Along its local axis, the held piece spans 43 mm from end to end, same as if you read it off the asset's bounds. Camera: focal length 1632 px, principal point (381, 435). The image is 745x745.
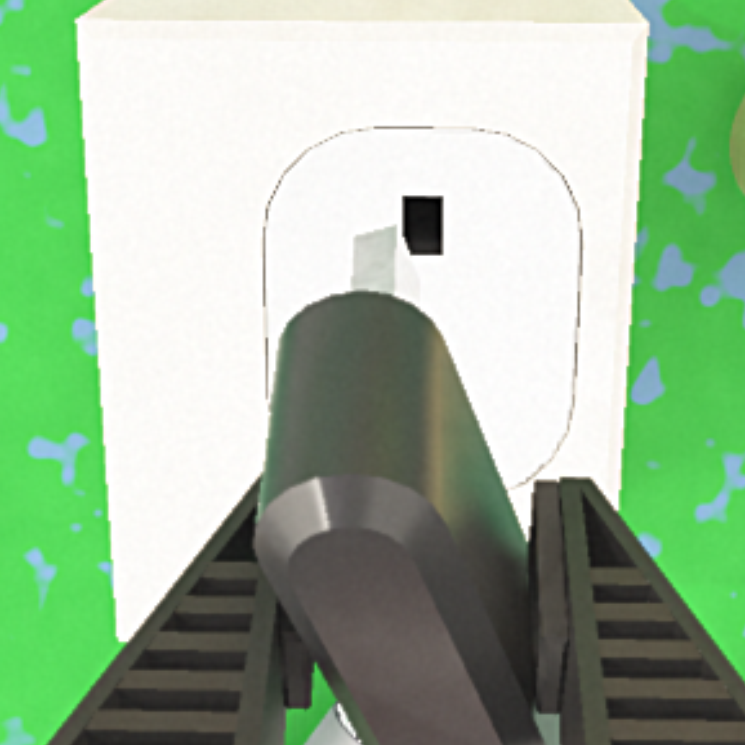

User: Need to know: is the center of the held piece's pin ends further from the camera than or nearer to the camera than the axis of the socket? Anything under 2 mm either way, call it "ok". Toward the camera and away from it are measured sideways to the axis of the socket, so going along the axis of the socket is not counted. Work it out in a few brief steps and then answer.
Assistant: Tip at (426, 347), socket at (421, 322)
Gap along the axis ≈ 28.8 mm
Pushed straight in, it lands at (427, 260)
Its miss has a component of 62.1 px nearer to the camera
Scale that way ≈ 8.73 px/mm
Offset = 62.1 / 8.73 = 7.1 mm
=> nearer
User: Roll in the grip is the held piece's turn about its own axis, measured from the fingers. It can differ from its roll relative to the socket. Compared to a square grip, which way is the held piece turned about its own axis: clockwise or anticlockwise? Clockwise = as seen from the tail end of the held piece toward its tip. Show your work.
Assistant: Across its tip, its midline runs from (405, 352) to (446, 341)
Square in the fingers, that would run from (404, 347) to (447, 347)
So it's rolled about 19° anticlockwise
=> anticlockwise
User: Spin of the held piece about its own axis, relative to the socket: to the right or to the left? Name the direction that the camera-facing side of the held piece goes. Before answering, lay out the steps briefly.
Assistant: Across its tip, its midline runs from (405, 352) to (446, 341)
Matched to the socket, that would run from (404, 347) to (447, 347)
So it's rolled about 19° to the left
=> left
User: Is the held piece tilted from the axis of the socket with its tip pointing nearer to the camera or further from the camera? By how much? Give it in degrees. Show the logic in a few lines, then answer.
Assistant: If it were straight, the held piece would be seen about 19° from end-on
It's seen about 38° from end-on
Its tail end leans 38 - 19 = 19° further from the camera, so its tip points nearer to the camera
=> nearer, 19°
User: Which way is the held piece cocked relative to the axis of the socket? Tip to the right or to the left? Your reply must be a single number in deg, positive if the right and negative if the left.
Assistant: 0
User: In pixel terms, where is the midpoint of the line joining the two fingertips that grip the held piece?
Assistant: (425, 513)
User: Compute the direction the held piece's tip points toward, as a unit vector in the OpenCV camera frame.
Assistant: [0.02, -0.66, 0.75]
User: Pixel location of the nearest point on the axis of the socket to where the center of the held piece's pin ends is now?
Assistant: (419, 418)
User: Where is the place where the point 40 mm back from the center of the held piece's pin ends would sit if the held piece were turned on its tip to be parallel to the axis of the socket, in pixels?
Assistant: (424, 534)
